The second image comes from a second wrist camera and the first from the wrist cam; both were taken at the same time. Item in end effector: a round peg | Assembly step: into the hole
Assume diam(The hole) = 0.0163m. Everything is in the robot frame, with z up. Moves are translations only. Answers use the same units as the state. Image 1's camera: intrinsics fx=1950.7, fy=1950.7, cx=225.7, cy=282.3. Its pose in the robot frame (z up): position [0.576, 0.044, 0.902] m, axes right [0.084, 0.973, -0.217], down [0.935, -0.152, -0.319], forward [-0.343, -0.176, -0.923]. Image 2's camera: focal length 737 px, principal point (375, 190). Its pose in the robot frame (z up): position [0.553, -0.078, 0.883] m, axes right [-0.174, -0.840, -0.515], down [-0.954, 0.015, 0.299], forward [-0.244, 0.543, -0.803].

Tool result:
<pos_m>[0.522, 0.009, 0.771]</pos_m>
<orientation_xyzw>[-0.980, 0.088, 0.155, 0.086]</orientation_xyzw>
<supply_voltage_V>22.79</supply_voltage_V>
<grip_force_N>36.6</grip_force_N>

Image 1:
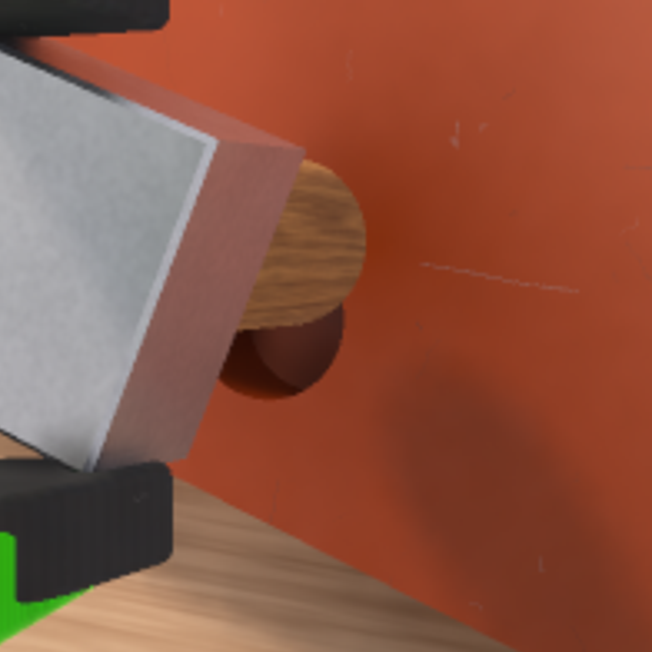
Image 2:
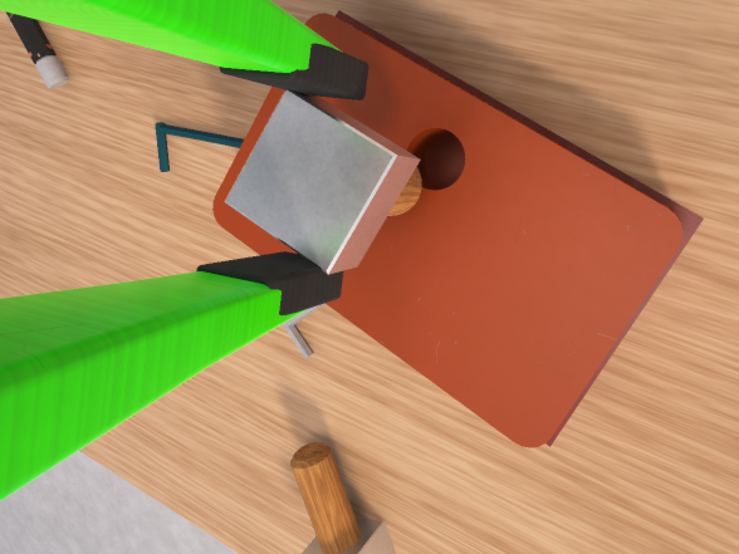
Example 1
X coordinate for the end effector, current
0.522 m
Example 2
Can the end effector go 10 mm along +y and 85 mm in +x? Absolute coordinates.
[0.607, 0.019, 0.771]
